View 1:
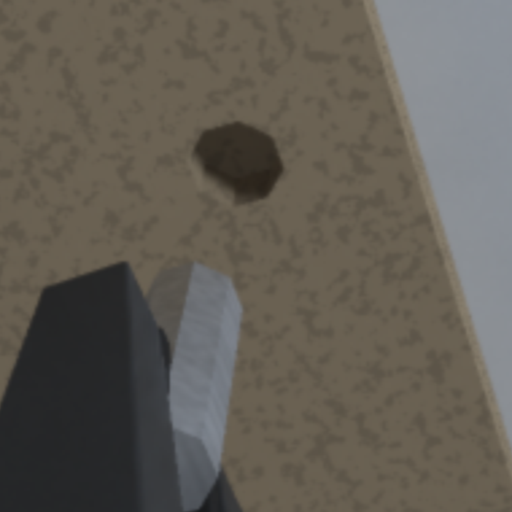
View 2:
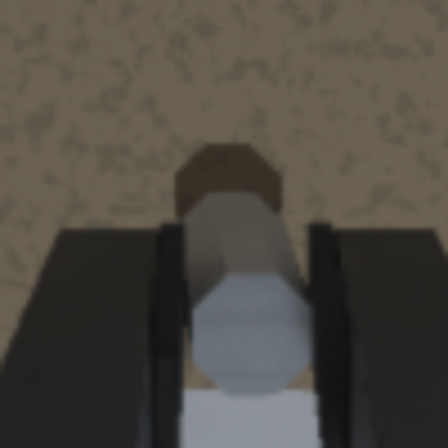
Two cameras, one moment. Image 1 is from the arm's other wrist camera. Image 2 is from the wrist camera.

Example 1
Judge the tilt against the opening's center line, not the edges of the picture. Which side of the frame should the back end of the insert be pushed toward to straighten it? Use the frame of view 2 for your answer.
Left
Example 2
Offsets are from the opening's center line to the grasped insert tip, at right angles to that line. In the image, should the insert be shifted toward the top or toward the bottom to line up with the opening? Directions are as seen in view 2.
Toward the bottom
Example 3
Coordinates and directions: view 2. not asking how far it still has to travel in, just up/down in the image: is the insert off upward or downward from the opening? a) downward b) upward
b
